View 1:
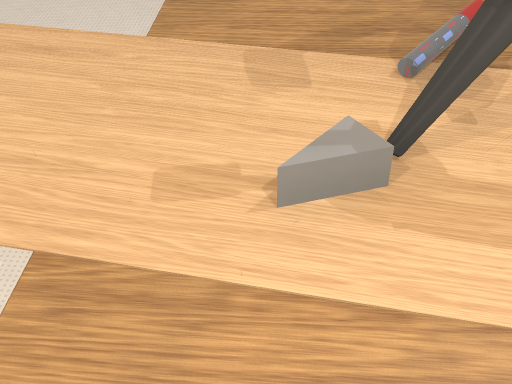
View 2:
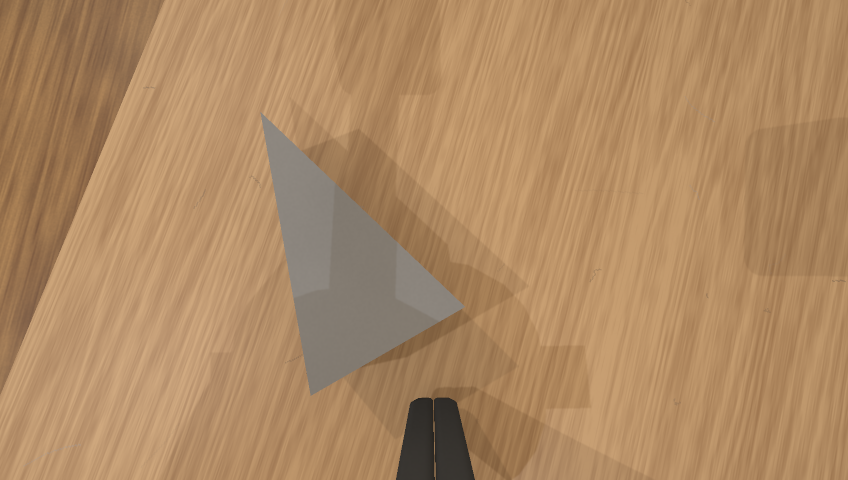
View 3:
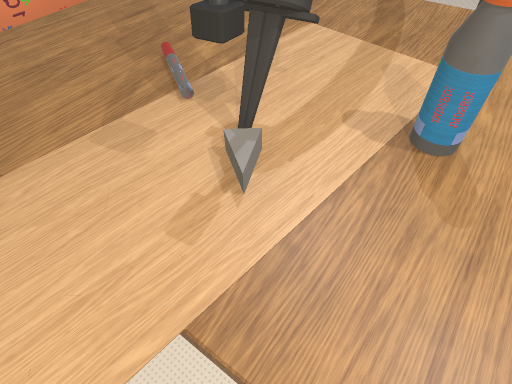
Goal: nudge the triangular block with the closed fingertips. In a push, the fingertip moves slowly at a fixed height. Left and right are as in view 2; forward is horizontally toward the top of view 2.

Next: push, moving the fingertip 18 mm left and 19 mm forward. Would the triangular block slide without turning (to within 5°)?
No

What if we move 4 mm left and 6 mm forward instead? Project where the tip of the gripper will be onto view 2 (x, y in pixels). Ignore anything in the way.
(418, 384)
